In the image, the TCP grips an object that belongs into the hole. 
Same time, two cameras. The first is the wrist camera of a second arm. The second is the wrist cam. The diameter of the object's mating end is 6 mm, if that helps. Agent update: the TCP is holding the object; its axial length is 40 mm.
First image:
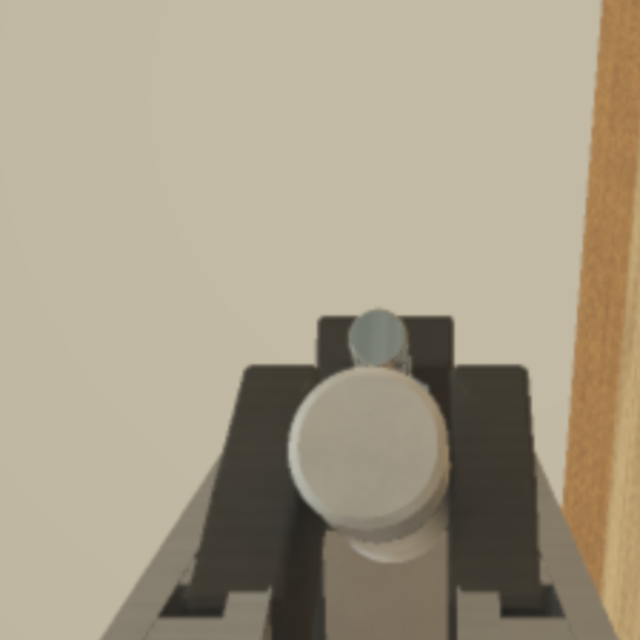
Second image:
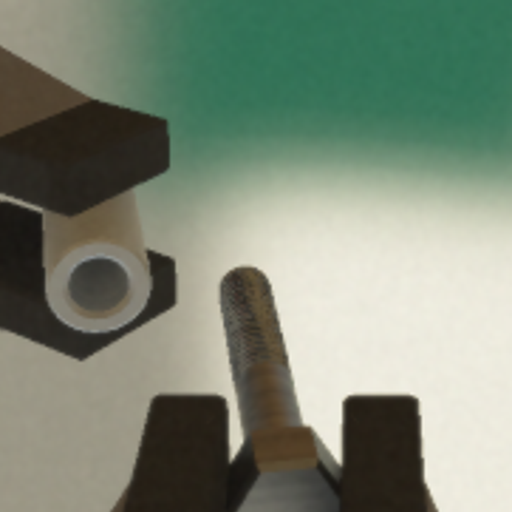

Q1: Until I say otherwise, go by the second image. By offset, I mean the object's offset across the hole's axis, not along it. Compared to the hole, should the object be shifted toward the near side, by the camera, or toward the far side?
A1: Toward the near side, 4.0 mm.
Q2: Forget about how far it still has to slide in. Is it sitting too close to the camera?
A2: No
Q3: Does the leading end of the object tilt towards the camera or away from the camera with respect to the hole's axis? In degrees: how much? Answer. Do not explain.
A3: 0°
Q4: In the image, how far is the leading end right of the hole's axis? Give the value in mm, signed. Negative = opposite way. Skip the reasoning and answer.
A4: 15.5
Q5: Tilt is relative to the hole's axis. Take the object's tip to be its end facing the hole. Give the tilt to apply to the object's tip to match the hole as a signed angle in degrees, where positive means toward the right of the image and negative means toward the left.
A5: -3°
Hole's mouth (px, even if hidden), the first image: (393, 500)
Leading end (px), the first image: (377, 336)
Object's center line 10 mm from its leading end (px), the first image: (381, 360)
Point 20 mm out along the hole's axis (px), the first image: (401, 519)
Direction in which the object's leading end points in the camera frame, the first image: [0.01, -0.40, -0.92]
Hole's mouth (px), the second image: (98, 287)
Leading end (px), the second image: (244, 288)
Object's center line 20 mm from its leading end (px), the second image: (263, 385)
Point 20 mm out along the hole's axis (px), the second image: (109, 382)
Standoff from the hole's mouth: 0.3 mm
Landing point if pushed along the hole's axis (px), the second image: (244, 287)
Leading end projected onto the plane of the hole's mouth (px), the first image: (377, 335)
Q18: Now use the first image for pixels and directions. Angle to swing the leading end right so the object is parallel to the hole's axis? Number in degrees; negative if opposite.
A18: -1
